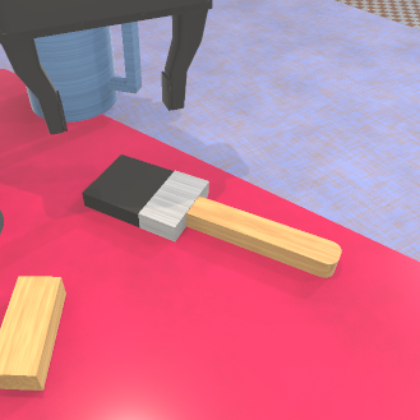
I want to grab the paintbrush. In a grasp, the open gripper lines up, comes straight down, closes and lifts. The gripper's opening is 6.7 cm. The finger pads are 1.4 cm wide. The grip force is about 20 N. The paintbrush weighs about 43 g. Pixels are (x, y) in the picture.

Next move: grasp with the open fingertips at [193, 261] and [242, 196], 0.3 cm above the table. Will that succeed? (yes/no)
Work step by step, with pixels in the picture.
Way in: clear.
The fingers overlap it by 0.9 cm from their tips.
Width at the pads: 1.8 cm
Once gripped, the pads press on it head-on.
Weight: about 43 g
Center of mass: [184, 207], 2.6 cm horizontally from the middle of where it's gripped
The pads can hold that.
Answer: yes
